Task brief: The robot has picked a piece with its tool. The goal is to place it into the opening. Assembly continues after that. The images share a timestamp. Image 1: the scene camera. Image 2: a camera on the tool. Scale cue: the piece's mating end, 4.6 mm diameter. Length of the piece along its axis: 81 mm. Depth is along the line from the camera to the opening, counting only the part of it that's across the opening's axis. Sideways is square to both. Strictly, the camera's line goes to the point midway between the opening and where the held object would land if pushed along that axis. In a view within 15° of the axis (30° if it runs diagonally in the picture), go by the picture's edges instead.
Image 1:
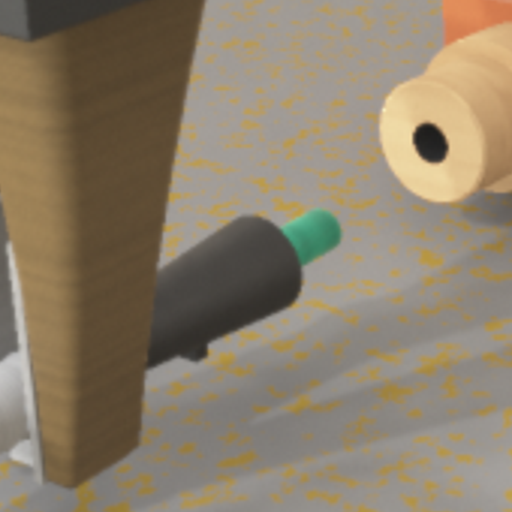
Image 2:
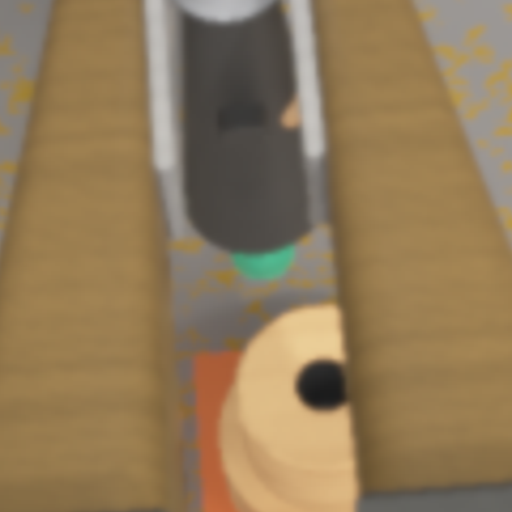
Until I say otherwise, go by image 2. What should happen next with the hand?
Move the piece 4 mm right and 1 mm towards the camera. Then slide it straight in.
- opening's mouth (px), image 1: (430, 143)
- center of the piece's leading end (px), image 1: (324, 228)
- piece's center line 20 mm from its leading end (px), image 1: (191, 302)
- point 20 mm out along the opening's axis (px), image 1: (317, 198)
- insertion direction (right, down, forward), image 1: [0.48, -0.31, 0.82]
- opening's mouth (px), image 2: (324, 385)
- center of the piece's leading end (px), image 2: (262, 253)
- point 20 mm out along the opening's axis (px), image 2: (316, 284)
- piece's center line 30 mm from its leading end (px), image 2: (235, 38)
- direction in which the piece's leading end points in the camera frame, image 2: [0.12, 0.50, 0.86]
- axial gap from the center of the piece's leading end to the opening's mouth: 23 mm
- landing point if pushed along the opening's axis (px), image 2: (277, 374)
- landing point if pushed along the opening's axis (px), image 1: (457, 160)
